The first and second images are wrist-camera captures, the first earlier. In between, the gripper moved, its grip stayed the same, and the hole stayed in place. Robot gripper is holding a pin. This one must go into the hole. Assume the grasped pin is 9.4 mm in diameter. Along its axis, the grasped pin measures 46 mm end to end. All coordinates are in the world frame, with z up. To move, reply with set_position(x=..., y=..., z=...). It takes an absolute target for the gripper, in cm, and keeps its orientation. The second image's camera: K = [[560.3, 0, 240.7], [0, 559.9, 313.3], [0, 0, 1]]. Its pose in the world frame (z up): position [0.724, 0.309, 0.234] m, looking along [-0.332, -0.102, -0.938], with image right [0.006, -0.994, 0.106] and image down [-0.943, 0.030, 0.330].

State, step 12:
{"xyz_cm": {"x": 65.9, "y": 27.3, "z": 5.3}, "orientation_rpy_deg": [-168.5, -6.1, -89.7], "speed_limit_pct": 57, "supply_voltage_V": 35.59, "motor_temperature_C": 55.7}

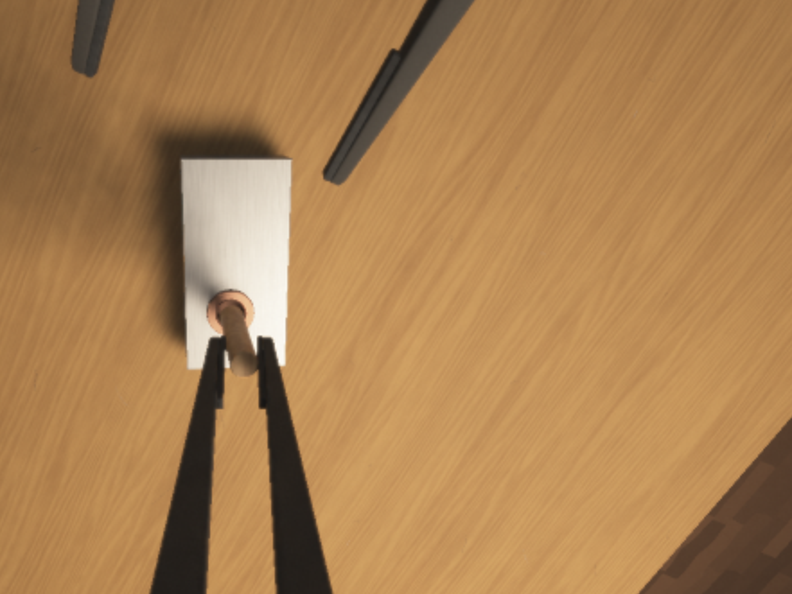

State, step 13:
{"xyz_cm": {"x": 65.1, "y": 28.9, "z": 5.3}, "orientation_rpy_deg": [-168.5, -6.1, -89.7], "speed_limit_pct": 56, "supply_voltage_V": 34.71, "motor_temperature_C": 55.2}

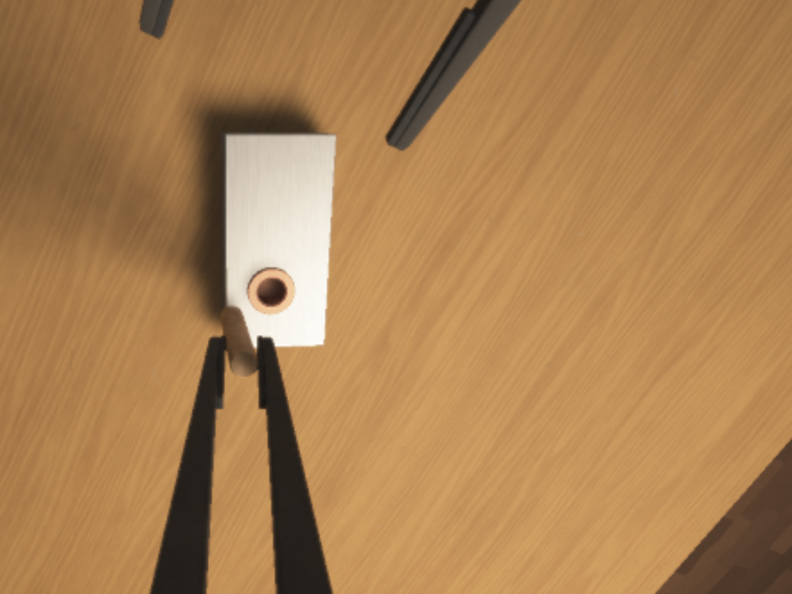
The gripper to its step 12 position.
set_position(x=65.9, y=27.3, z=5.3)
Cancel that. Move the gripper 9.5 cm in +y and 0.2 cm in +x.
set_position(x=65.3, y=38.4, z=5.3)
